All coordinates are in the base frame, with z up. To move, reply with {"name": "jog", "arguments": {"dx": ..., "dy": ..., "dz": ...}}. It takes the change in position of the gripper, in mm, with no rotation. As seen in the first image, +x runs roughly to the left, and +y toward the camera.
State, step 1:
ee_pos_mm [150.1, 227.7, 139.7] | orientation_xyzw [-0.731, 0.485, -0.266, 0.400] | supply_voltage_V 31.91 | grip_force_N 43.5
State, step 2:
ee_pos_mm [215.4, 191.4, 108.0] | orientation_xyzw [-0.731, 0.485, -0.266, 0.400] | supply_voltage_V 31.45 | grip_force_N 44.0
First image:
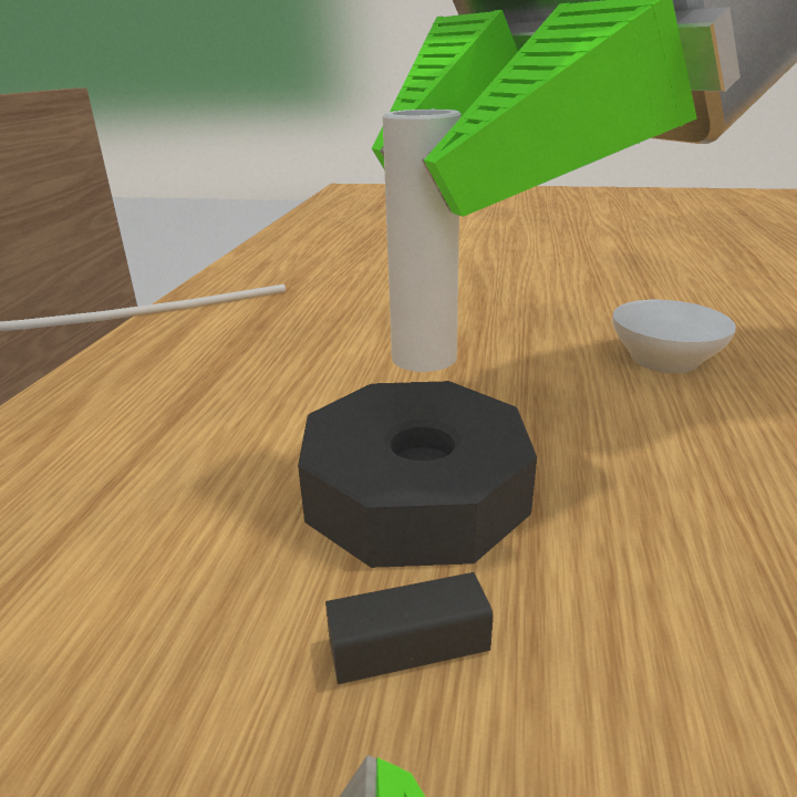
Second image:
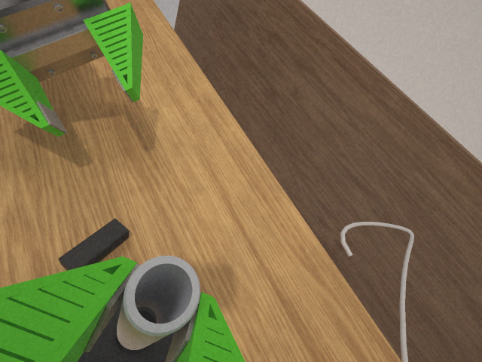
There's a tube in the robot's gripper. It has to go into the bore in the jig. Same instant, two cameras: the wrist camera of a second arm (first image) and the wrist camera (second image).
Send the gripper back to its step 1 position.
{"name": "jog", "arguments": {"dx": -65.3, "dy": 36.3, "dz": 31.7}}
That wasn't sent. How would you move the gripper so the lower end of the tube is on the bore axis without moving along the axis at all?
{"name": "jog", "arguments": {"dx": 0.4, "dy": -1.2, "dz": 0.0}}
